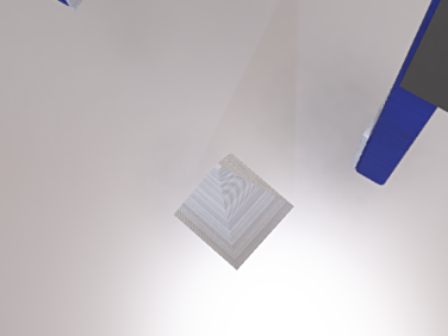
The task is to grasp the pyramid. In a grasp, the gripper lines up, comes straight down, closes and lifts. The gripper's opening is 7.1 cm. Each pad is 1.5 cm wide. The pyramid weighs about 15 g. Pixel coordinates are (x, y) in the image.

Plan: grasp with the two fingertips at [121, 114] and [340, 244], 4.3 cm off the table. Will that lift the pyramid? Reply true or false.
true
